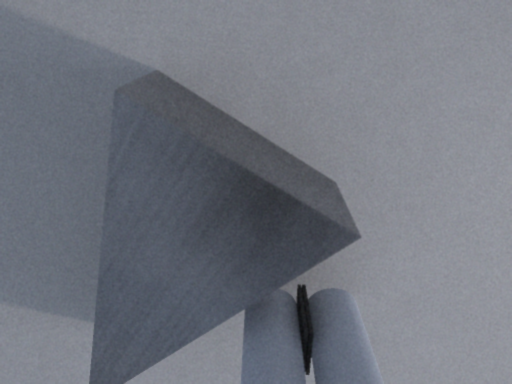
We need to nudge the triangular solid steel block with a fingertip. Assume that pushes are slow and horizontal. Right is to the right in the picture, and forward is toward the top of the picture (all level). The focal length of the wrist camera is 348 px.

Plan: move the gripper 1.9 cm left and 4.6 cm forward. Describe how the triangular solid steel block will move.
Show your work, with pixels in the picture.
The push goes from (300, 304) to (216, 126).
In the picture, it goes mostly up.
The center of mass is at (191, 236). Projected to the push's height, it's at (194, 227).
The push's line passes right of the center of mass.
Pushing up, right of the center of mass, turns it counterclockwise.
Answer: It slides, and turns counterclockwise by about 45° (seen from above).

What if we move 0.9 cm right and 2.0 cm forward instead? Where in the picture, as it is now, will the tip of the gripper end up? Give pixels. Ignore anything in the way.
(342, 238)

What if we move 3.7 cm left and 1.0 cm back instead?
(159, 331)
